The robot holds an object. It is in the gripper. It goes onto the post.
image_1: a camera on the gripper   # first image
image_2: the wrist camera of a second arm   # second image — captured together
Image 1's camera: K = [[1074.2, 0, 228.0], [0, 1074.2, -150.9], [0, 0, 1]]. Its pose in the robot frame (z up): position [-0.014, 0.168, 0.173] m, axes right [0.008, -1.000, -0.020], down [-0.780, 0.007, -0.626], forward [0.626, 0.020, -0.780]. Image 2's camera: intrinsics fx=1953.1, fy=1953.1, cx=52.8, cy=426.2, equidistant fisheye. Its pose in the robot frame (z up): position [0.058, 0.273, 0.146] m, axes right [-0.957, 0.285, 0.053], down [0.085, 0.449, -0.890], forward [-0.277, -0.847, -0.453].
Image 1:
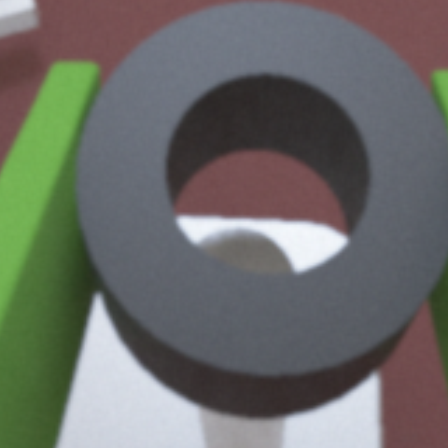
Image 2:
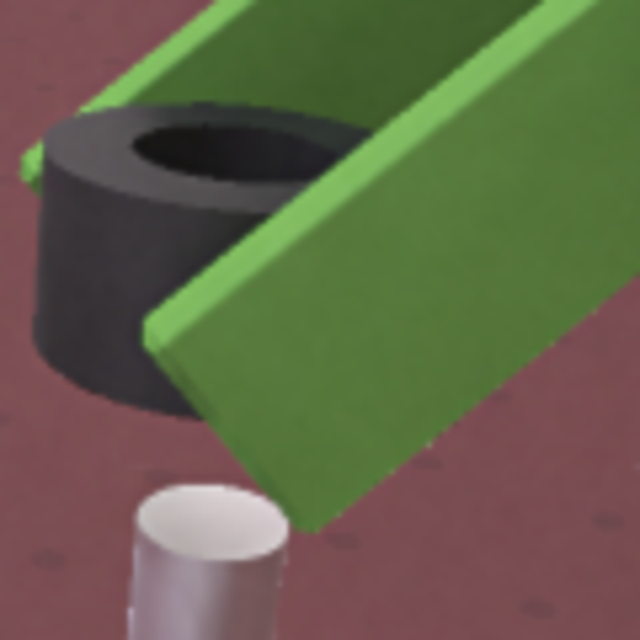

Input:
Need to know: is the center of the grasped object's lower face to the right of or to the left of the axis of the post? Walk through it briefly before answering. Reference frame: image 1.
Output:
Bottom at (258, 236), post at (237, 287)
Gap along the axis ≈ 11.8 mm
Pushed straight on, it lands at (257, 286)
Its miss has a component of 20.8 px to the right
Scale that way ≈ 12.3 px/mm
Offset = 20.8 / 12.3 = 1.7 mm
Answer: right
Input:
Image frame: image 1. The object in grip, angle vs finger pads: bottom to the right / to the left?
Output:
left
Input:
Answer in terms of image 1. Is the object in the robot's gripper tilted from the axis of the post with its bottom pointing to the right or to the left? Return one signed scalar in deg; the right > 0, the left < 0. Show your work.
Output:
Bottom at (258, 236)
10 mm back along its center line: (265, 185)
If it were straight, that would be at (258, 183)
The difference has a component of 6.9 px to the right
At about 15.28 px/mm, that's 6.9 / 15.28 = 0.5 mm
Its top leans asin(0.5 / 10) = 3° that way, so its bottom points to the left
Answer: -3
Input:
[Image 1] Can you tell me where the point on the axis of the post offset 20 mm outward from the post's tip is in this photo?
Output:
(233, 195)
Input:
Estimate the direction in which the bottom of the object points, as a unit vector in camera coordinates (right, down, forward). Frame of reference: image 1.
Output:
[-0.03, 0.62, 0.79]
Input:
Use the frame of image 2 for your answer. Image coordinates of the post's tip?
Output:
(213, 521)
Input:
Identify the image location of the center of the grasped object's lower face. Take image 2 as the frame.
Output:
(219, 348)
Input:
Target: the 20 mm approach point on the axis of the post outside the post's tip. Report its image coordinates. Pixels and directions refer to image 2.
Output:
(241, 240)
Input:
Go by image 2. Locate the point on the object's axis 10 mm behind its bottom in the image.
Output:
(232, 200)
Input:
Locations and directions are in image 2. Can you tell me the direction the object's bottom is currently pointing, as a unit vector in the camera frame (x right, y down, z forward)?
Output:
[-0.05, 0.91, 0.41]
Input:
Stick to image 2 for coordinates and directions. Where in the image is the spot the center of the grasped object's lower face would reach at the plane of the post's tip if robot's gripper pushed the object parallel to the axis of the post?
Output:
(202, 509)
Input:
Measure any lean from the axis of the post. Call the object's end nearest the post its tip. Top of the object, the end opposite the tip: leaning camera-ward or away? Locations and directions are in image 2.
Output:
Away
